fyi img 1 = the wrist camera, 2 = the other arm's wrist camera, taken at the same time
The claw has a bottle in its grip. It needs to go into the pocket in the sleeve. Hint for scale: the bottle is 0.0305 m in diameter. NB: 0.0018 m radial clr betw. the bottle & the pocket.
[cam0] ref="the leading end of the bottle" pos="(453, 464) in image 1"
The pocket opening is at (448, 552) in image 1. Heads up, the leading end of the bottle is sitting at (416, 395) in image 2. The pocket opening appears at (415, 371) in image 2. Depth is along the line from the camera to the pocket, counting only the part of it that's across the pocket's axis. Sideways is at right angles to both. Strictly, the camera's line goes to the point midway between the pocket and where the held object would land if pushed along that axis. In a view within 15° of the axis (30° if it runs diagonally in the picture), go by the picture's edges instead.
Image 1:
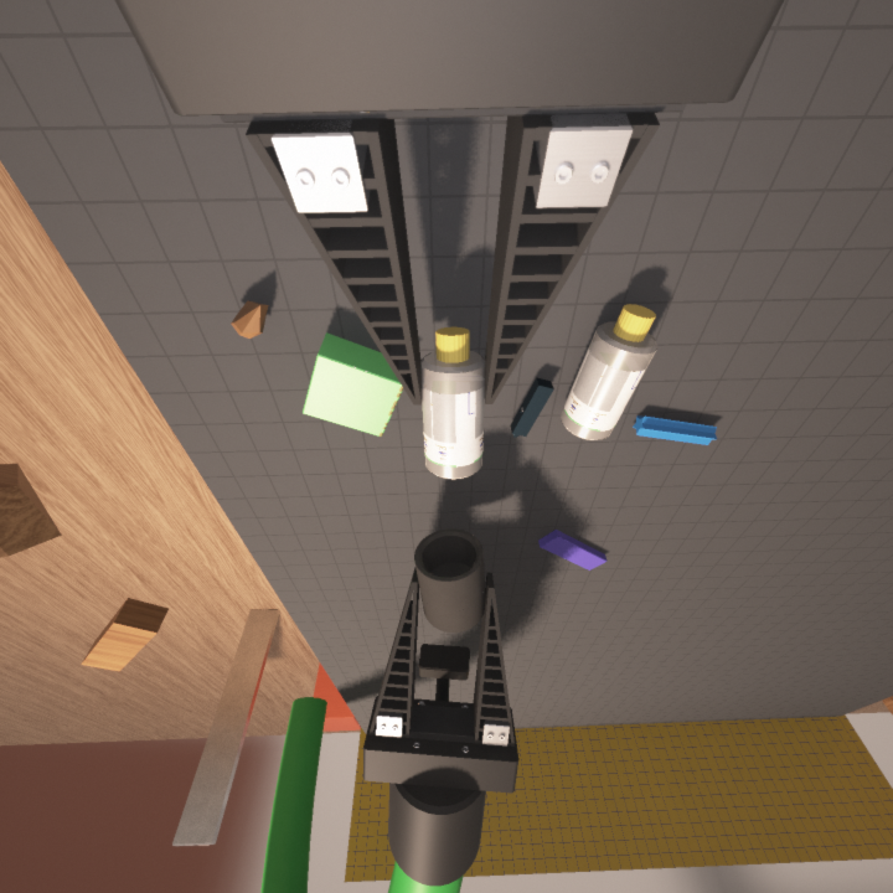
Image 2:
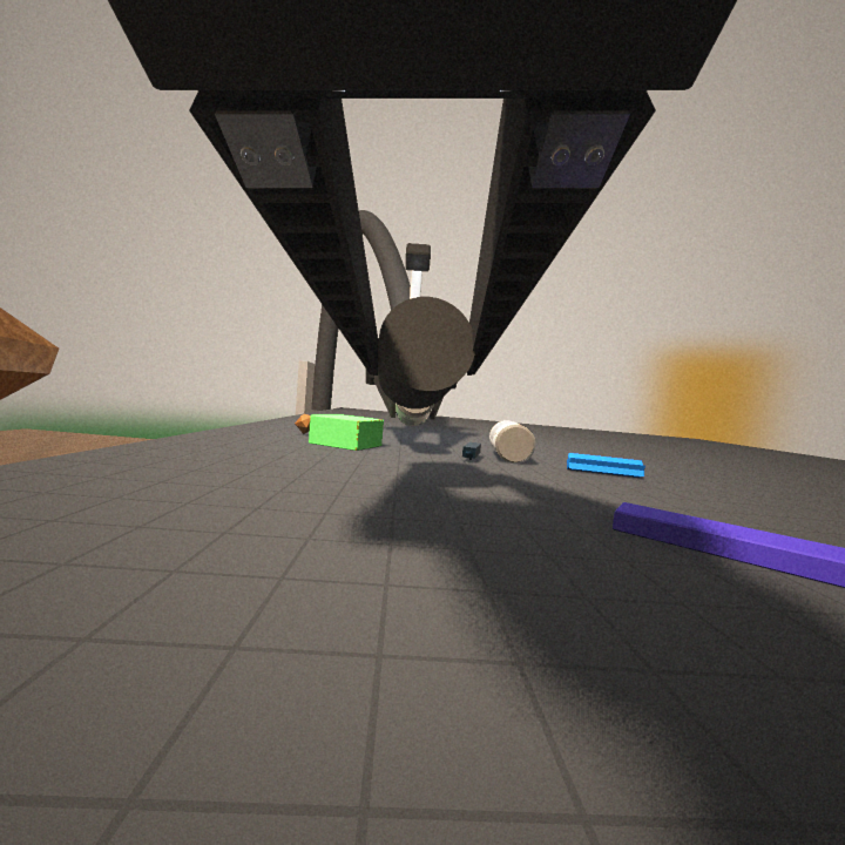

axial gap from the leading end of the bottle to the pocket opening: 6.6 cm
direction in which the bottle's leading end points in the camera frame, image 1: [0.02, 0.86, 0.51]
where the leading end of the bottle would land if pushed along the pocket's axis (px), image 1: (461, 551)
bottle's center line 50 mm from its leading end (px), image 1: (453, 376)
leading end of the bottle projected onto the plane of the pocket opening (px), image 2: (429, 373)
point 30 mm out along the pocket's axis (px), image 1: (444, 516)
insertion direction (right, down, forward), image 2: [0.13, -0.12, -0.98]
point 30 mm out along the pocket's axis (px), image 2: (410, 383)

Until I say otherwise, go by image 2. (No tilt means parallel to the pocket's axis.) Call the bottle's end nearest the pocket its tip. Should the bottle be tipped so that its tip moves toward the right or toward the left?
Its tip should move toward the right.
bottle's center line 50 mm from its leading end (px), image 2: (413, 408)

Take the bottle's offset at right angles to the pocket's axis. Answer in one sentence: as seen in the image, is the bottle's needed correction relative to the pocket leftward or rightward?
Its needed correction is leftward.

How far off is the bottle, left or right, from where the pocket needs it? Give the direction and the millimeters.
8 mm right

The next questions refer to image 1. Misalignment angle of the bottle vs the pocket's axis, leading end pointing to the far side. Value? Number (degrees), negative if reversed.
-1.0
